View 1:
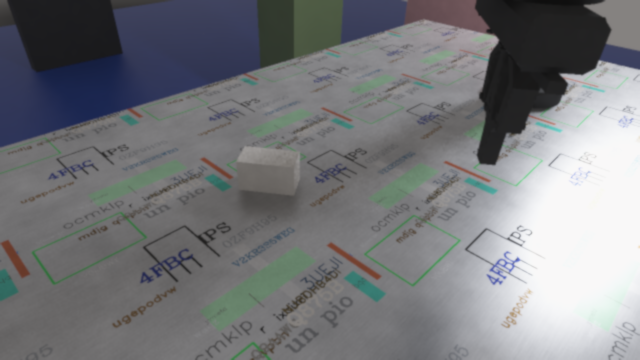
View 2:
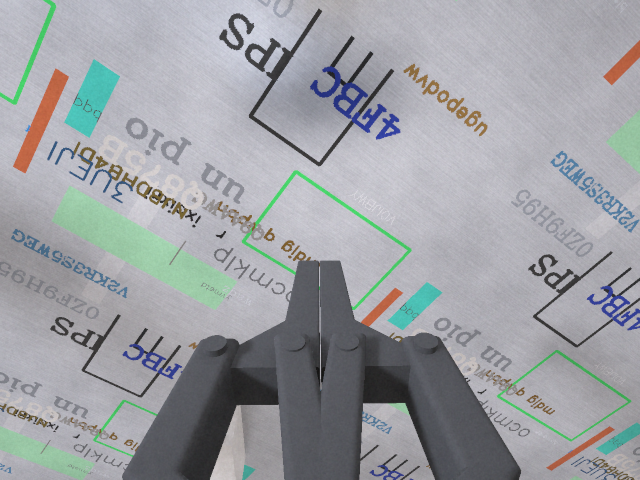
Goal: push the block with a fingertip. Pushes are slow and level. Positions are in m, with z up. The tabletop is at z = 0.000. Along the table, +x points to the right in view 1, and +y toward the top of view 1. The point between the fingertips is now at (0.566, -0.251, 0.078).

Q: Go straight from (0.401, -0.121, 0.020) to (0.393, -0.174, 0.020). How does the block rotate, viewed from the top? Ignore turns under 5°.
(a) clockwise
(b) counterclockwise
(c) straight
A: b
